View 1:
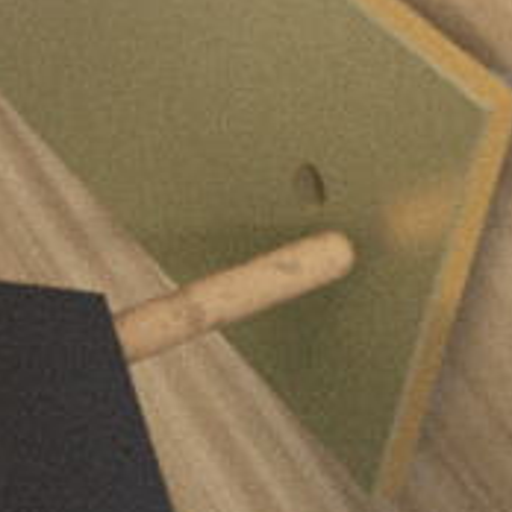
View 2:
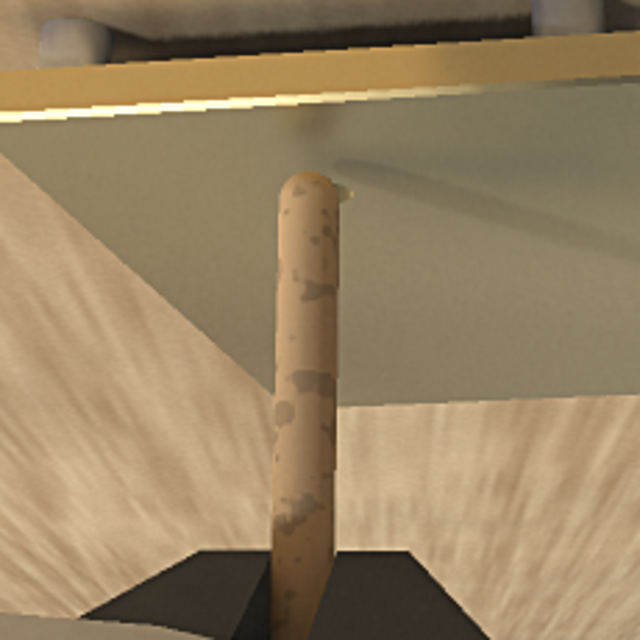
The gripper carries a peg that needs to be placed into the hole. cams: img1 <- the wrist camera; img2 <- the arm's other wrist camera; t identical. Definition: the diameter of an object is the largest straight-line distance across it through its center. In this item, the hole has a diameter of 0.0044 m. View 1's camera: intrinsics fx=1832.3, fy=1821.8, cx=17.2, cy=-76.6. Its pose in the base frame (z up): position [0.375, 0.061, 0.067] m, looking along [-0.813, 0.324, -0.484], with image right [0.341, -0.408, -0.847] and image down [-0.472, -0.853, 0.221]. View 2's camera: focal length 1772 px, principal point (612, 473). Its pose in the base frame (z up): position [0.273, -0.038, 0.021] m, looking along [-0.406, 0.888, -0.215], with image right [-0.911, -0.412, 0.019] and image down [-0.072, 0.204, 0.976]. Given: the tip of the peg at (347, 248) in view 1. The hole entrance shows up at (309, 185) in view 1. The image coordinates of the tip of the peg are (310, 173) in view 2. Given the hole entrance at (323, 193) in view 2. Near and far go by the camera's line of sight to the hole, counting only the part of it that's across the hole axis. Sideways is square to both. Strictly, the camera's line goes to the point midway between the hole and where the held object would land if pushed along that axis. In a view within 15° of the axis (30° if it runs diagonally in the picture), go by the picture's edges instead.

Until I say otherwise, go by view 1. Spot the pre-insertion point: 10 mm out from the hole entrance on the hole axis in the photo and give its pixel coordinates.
(219, 219)
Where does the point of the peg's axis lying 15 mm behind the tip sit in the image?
(208, 304)
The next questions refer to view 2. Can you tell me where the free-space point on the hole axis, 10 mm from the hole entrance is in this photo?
(320, 322)
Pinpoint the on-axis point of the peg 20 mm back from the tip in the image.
(304, 451)
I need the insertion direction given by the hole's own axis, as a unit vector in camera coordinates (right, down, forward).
[-0.02, -0.98, 0.22]
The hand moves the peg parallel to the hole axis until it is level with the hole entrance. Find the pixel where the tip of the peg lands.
(310, 155)
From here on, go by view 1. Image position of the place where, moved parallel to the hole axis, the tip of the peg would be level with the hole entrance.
(359, 243)
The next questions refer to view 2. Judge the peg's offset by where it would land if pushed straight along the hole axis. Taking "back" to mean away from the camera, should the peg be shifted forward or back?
back
